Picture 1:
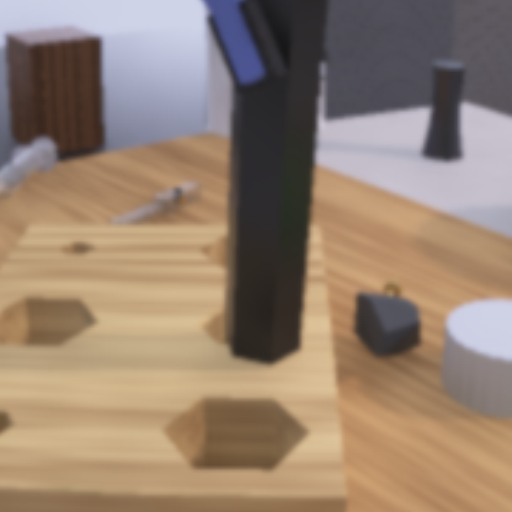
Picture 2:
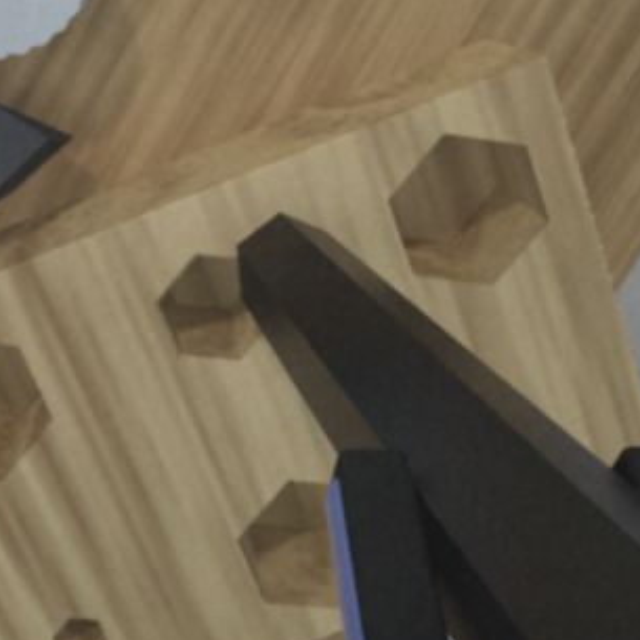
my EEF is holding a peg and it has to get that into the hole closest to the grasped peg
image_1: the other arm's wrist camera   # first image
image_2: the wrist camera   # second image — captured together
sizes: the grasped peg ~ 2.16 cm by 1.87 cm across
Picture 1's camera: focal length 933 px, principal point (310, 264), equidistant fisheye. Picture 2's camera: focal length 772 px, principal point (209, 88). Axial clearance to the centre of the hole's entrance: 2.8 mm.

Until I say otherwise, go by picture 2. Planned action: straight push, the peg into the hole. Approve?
Not yet. Tilt the peg's back end 7 degrees to the left and 3 degrees away from the viewer, pivoting on its leading end. Turn it 16 degrees anticlockwise, as seen from its back end. Shift the peg 15.3 mm to the left and 6.3 mm away from the viewer. Then push it straight in.
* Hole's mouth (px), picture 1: (244, 324)
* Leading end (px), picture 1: (262, 342)
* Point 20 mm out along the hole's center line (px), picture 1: (244, 260)
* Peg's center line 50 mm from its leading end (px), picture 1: (271, 173)
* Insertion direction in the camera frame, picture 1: [-0.03, 0.92, 0.40]
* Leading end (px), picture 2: (284, 264)
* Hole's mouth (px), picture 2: (219, 310)
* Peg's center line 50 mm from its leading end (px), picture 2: (387, 382)
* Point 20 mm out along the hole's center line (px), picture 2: (230, 362)
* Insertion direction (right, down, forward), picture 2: [-0.09, -0.18, 0.98]
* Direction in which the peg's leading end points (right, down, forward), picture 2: [-0.18, -0.10, 0.98]
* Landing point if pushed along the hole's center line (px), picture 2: (281, 259)
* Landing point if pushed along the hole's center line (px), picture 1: (262, 351)
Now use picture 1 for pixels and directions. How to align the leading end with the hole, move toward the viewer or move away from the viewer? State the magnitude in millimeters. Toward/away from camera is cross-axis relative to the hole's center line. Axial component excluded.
Away, 15.8 mm
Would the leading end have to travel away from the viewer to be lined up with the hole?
Yes
